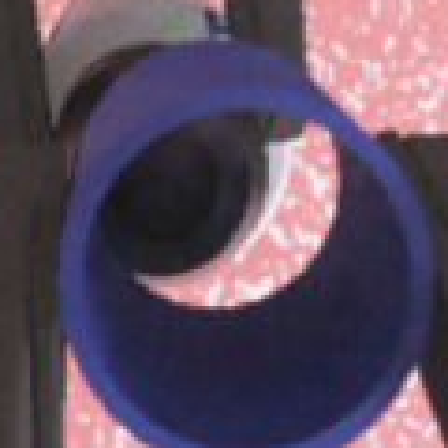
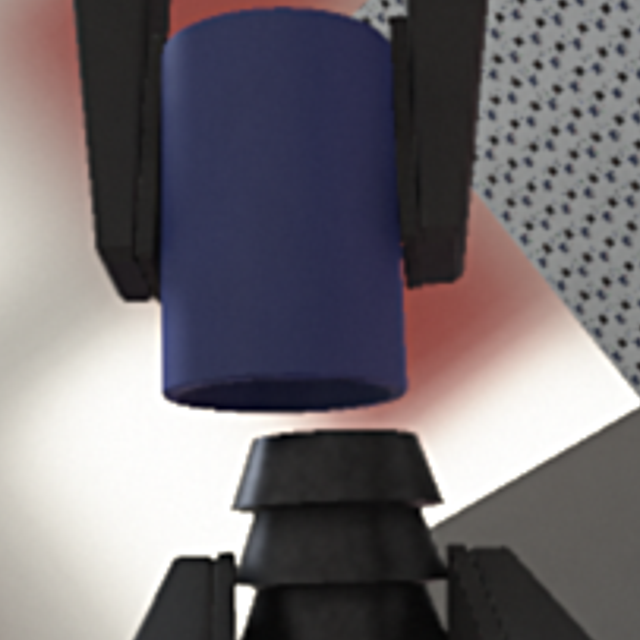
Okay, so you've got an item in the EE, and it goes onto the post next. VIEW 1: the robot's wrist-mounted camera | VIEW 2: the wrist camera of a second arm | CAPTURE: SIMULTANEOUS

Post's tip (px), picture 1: [160, 183]
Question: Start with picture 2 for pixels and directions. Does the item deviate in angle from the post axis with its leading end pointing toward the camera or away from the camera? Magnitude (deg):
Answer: Toward, 1°
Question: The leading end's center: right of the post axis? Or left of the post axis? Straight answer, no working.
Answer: Left
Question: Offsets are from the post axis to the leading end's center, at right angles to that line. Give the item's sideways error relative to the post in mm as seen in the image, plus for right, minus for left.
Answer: -4.1 mm
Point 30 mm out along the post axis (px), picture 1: [175, 267]
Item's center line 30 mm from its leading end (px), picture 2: [277, 67]
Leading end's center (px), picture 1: [215, 179]
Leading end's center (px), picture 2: [284, 397]
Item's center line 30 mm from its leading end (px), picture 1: [245, 274]
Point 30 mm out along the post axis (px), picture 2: [320, 101]
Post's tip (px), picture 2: [334, 438]
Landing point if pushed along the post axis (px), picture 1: [212, 172]
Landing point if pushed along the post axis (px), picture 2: [285, 439]
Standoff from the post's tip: 3.5 mm
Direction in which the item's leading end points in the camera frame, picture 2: [0.02, 0.96, -0.30]
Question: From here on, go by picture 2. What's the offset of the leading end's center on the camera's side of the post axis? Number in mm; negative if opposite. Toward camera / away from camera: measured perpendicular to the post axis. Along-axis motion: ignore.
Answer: +0.3
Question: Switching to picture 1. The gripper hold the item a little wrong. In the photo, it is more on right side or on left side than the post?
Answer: Right side
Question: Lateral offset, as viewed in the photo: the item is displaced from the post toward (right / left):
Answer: Right
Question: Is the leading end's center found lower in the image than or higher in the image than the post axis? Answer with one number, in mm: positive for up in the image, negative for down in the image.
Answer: +0.8
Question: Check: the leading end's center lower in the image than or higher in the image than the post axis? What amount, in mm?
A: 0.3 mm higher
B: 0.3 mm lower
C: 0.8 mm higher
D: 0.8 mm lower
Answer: C
